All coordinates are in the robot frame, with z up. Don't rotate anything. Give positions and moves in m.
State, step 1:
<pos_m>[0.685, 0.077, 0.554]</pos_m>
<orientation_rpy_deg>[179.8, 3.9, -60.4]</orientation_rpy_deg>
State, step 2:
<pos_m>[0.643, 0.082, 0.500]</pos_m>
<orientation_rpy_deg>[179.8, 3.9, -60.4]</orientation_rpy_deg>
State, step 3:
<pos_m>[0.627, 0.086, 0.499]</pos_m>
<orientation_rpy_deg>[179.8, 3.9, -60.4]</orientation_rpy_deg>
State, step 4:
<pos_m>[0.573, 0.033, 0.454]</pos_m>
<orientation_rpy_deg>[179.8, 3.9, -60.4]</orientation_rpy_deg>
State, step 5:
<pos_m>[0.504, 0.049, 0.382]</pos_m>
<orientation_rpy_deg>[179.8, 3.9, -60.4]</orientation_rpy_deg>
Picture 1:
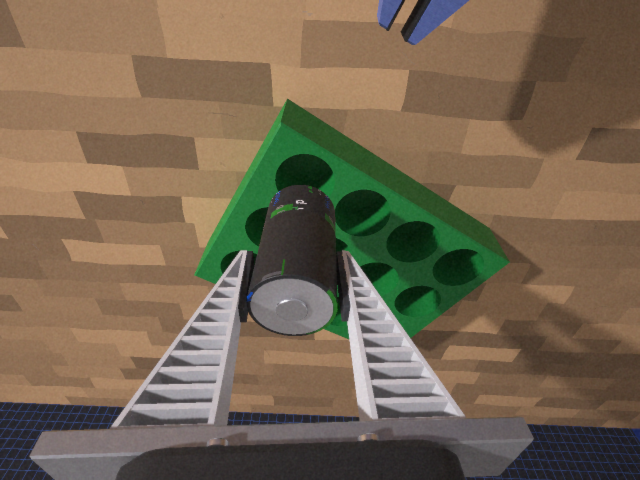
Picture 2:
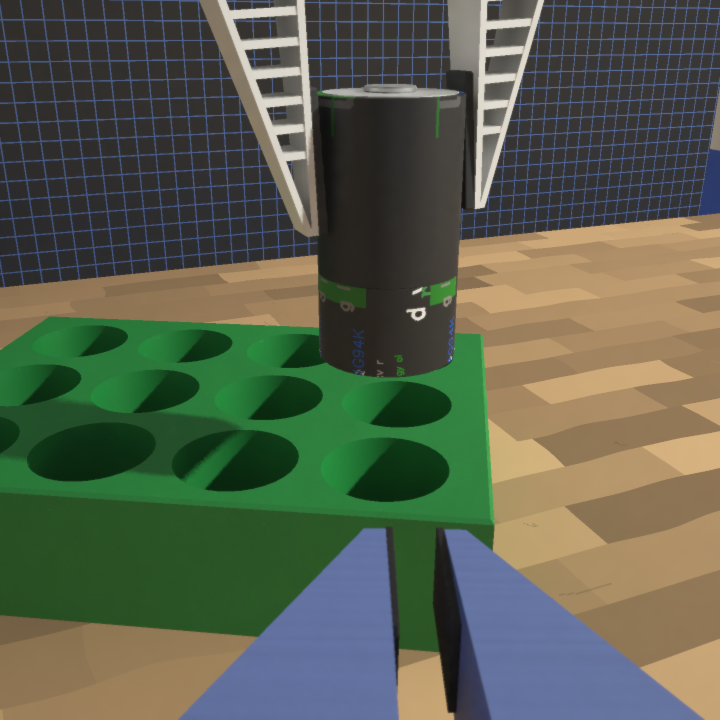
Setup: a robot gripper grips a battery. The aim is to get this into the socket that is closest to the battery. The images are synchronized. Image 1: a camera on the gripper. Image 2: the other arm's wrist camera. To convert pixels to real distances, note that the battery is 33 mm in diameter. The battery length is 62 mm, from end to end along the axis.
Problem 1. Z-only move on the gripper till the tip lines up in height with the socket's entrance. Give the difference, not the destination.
[0.000, 0.000, -0.032]
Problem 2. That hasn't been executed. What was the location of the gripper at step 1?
[0.685, 0.077, 0.554]
